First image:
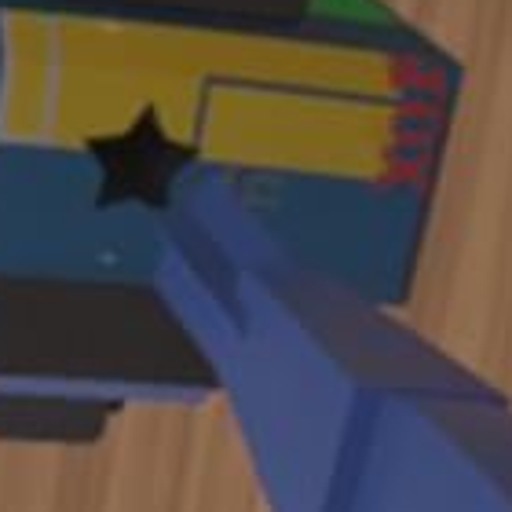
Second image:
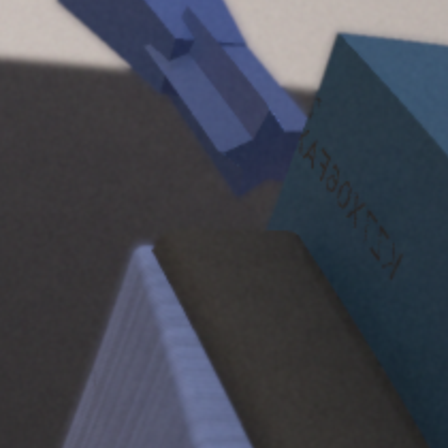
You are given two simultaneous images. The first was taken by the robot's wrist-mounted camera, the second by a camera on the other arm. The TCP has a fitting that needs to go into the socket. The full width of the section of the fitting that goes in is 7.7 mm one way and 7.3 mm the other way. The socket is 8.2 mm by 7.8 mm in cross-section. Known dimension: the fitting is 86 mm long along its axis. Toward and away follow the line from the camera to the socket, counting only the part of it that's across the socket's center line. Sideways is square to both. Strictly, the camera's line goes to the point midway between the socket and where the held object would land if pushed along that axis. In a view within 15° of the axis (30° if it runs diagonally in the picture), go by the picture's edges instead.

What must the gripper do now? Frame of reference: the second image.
It's lined up and straight, so push it straight in.
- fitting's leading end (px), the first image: (200, 234)
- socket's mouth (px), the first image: (140, 163)
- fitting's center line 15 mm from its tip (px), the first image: (293, 350)
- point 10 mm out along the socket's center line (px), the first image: (193, 226)
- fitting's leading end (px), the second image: (268, 155)
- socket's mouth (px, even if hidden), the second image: (339, 258)
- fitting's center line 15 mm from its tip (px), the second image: (187, 47)
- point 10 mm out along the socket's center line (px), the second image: (275, 165)
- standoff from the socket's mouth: 11.3 mm
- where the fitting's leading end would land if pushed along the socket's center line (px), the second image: (339, 258)
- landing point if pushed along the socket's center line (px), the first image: (140, 163)
